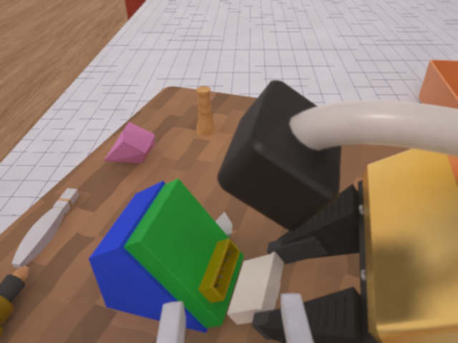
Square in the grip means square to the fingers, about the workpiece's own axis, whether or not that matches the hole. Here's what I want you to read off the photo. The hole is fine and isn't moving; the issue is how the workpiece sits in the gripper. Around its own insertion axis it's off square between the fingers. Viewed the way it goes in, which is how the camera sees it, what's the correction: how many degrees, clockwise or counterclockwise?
3 degrees counterclockwise

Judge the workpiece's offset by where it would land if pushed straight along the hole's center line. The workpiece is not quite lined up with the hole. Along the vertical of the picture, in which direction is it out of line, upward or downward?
Downward

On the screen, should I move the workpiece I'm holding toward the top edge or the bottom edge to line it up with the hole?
top

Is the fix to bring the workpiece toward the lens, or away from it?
Away from the lens, 15.4 mm.

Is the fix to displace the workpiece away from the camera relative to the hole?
Yes

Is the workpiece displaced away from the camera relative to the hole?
No
